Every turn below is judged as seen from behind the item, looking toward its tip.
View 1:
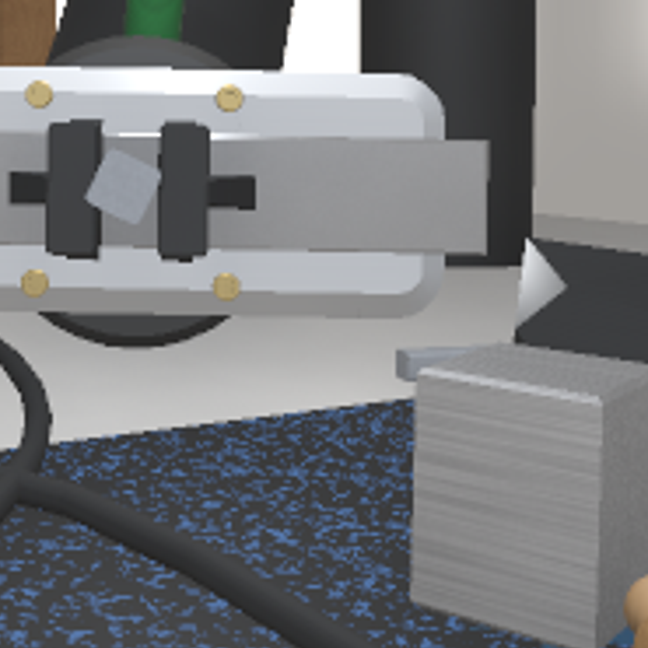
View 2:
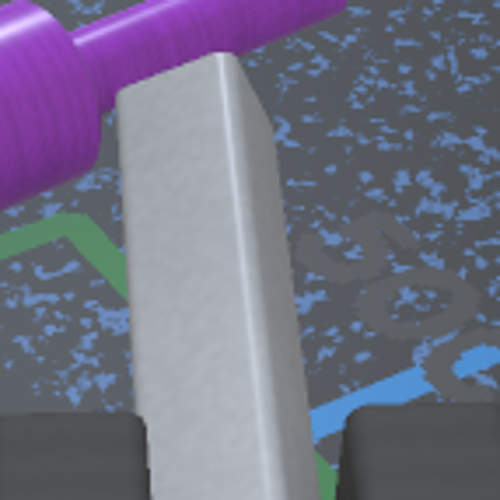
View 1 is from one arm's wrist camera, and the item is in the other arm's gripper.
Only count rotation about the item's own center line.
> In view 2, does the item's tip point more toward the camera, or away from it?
away

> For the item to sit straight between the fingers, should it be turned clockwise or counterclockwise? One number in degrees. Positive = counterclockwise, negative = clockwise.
-24

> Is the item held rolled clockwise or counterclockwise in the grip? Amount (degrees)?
counterclockwise, 24 degrees

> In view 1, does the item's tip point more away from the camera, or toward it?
toward
